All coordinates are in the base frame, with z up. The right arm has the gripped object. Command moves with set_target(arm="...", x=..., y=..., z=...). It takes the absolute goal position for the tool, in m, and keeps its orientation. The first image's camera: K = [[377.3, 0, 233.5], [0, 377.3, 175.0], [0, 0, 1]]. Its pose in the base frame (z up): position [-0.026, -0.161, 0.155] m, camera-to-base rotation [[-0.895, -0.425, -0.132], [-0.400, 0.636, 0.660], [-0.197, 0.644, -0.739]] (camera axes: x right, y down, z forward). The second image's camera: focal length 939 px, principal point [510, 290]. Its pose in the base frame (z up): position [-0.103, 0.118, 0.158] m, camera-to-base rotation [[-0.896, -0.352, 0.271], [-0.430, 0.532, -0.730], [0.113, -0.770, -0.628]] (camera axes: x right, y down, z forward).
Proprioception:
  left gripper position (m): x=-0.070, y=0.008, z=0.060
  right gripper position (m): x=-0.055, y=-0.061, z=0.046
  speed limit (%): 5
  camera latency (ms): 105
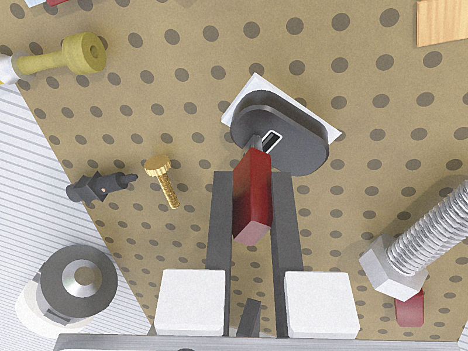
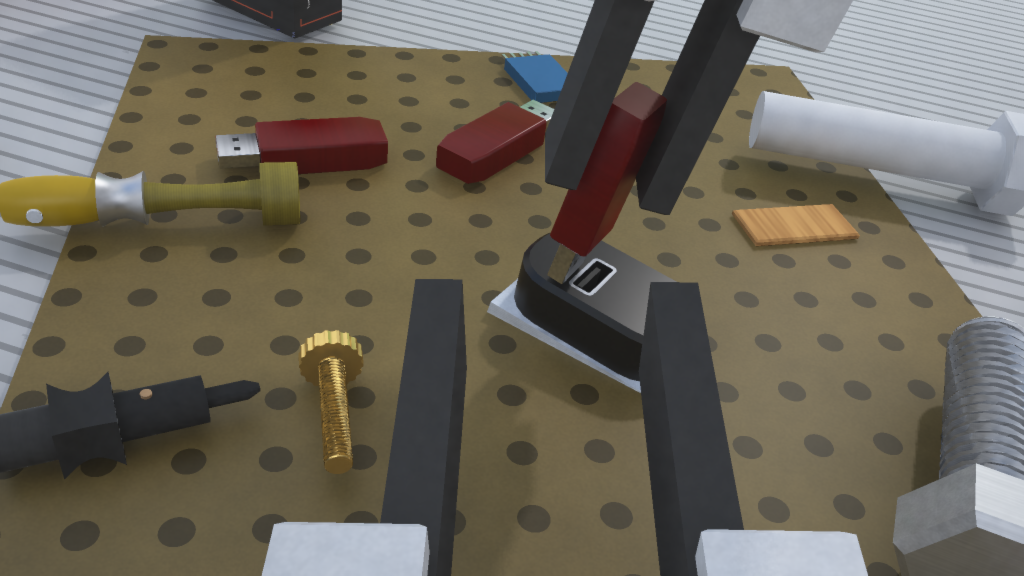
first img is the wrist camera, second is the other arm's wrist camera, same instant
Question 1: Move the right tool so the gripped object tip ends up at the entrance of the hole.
set_target(arm="right", x=-0.061, y=-0.065, z=0.044)
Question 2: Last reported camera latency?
105 ms
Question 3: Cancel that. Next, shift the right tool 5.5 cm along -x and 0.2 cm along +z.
set_target(arm="right", x=-0.110, y=-0.061, z=0.048)
